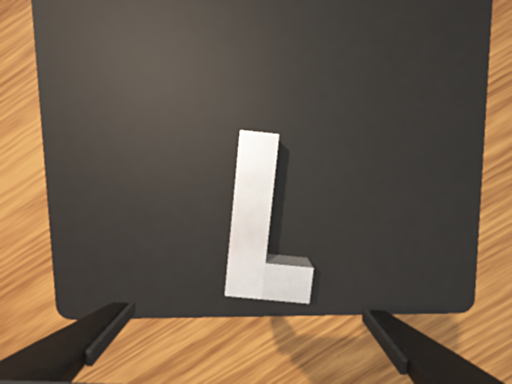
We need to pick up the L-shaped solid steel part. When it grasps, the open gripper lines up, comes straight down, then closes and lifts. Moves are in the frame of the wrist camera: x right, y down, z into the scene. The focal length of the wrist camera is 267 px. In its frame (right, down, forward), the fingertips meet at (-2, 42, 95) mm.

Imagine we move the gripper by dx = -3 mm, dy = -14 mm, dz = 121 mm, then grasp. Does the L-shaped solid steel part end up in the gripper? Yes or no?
Yes

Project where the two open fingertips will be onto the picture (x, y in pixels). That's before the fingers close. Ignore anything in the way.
(199, 225) and (298, 228)

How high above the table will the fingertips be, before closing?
18 mm
